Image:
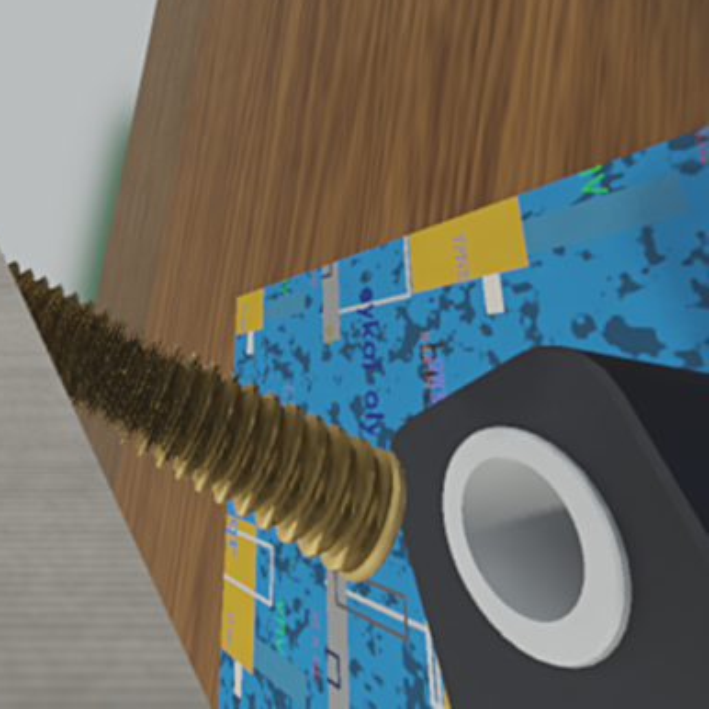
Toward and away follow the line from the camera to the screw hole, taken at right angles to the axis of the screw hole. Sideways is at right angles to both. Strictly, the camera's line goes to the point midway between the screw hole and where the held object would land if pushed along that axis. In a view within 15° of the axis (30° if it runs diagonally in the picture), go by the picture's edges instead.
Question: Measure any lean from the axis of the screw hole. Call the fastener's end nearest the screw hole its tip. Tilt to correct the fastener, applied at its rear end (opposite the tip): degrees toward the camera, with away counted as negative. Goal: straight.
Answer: 9.6°

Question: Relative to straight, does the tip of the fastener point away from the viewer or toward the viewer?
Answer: toward

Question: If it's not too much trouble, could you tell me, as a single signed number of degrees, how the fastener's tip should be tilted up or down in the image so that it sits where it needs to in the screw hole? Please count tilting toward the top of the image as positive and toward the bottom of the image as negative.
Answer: +18.8°

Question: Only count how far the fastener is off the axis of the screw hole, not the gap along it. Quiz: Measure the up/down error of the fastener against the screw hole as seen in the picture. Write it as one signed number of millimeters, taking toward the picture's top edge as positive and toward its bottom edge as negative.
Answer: -1.9 mm

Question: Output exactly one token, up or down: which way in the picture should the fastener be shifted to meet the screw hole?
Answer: up

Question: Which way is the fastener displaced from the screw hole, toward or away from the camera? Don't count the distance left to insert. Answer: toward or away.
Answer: toward

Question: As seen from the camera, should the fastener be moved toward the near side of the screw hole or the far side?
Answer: far
